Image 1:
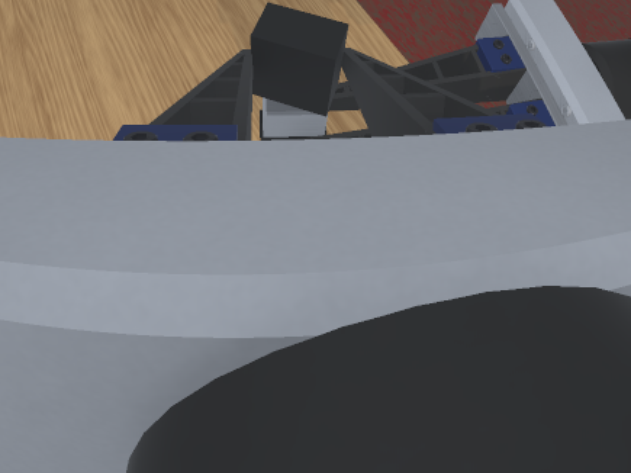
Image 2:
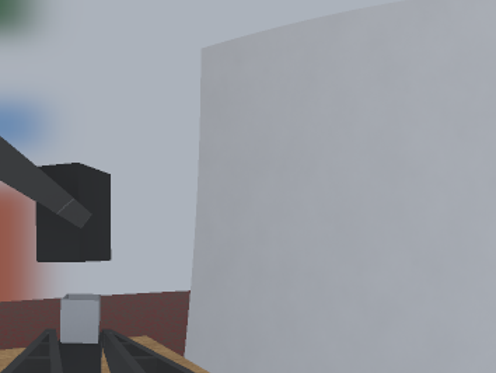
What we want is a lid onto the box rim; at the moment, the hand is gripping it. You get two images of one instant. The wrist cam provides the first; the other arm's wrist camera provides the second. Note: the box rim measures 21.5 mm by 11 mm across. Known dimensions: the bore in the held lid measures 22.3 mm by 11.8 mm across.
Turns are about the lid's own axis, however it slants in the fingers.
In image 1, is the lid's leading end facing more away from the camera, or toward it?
away
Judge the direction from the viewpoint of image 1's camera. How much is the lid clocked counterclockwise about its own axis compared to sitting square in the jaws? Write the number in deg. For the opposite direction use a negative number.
-21.5
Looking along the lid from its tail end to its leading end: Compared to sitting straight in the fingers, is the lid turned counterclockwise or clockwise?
clockwise
